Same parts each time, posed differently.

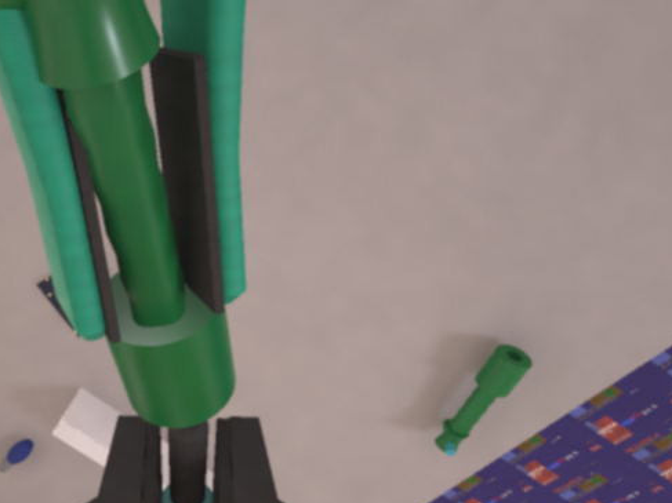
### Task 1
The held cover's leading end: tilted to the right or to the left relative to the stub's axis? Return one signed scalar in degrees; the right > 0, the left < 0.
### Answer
9
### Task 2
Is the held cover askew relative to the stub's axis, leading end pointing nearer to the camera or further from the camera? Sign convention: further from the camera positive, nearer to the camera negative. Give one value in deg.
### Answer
4
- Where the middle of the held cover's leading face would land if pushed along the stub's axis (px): (181, 426)

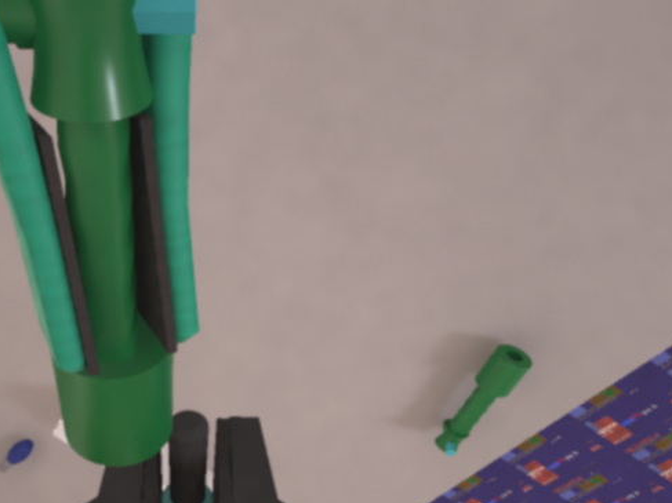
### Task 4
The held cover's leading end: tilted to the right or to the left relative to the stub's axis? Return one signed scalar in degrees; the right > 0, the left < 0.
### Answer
-1
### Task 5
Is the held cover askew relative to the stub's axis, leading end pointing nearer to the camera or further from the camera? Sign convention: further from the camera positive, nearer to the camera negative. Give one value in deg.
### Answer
-2
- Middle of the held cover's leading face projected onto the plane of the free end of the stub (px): (121, 445)

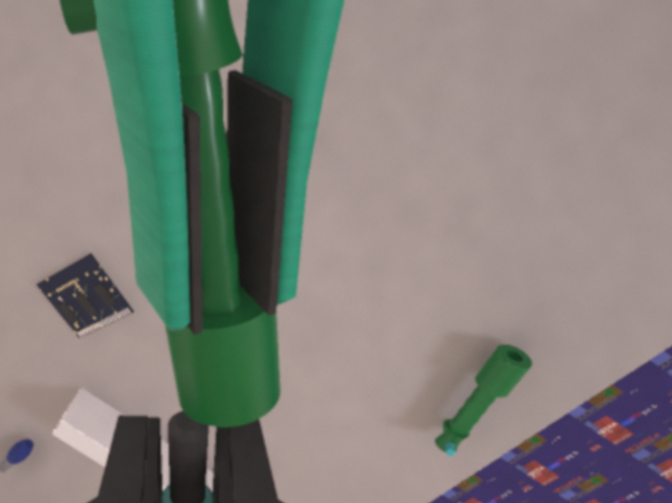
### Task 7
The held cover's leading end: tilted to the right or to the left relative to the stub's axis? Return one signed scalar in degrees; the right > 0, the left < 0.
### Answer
9
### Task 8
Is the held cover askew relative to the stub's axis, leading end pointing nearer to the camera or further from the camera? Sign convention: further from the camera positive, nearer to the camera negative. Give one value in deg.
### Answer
-10
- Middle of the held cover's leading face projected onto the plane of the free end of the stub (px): (227, 409)

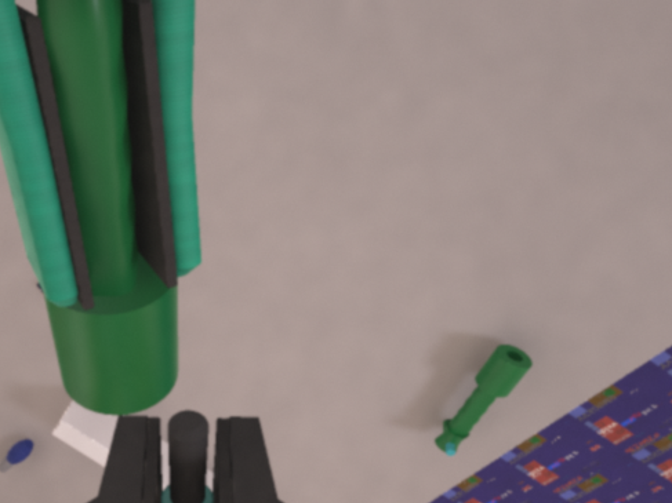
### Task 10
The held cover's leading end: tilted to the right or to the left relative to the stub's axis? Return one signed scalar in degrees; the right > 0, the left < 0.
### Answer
0
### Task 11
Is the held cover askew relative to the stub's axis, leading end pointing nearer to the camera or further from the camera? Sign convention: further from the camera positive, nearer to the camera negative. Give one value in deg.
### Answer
0
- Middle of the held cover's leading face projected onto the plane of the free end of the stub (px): (127, 439)

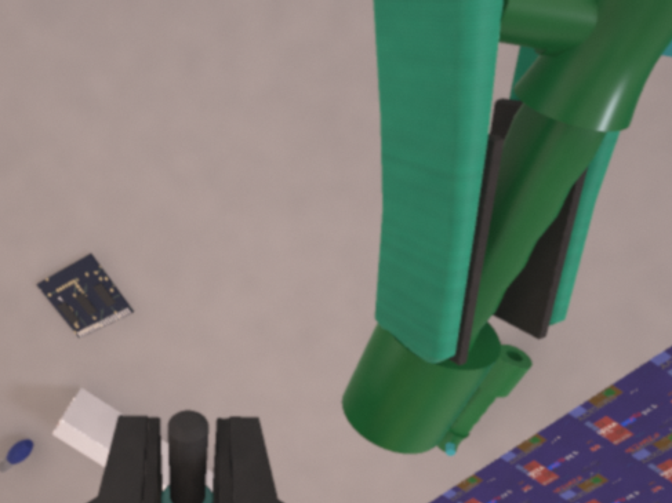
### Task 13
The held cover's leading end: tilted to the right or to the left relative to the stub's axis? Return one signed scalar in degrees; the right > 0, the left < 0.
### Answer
-7
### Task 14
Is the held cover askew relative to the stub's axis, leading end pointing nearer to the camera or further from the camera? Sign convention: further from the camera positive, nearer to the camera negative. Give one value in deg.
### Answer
-5
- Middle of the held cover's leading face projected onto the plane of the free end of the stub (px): (387, 424)

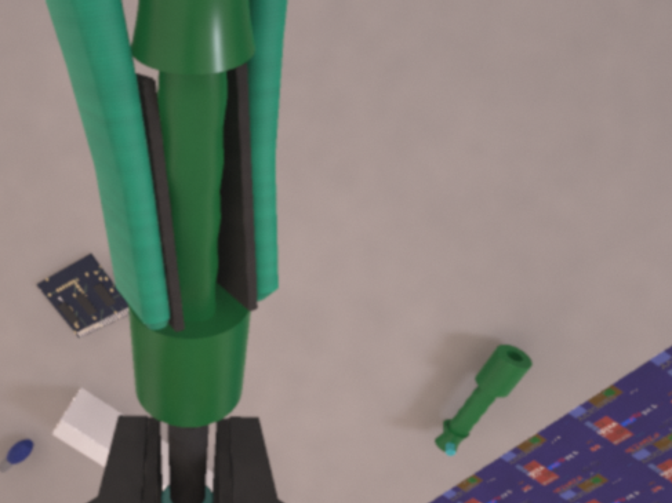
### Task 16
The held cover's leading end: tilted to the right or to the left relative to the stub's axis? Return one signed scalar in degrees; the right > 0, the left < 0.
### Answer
0
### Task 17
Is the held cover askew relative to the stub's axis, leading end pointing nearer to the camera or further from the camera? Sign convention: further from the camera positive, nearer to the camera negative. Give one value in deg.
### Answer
0
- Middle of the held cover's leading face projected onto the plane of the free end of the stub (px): (188, 421)
